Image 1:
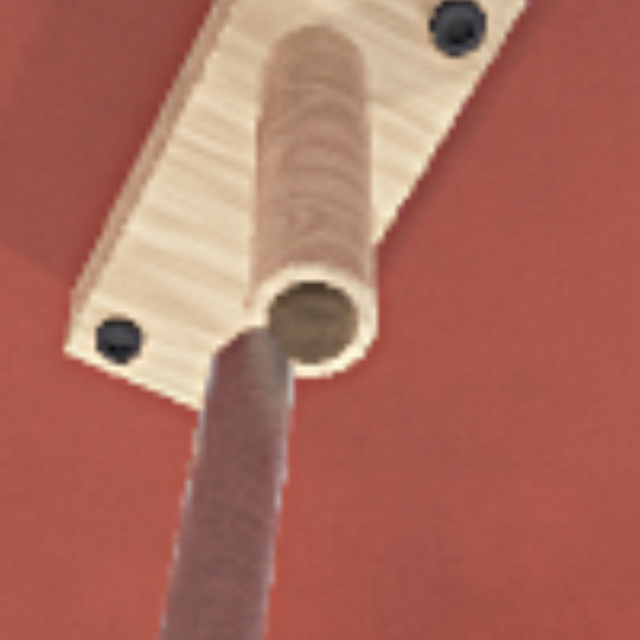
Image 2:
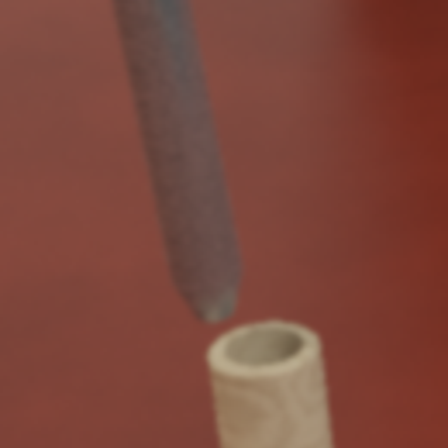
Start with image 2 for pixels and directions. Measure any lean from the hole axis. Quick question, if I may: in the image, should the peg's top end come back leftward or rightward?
It should come back 3° rightward.

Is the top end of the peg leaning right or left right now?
Left

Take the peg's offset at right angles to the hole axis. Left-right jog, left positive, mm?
-5 mm

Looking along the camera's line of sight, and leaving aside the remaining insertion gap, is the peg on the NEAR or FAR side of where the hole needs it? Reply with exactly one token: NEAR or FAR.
FAR

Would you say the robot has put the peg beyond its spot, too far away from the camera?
Yes

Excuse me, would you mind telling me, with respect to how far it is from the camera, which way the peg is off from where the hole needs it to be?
Too far from the camera
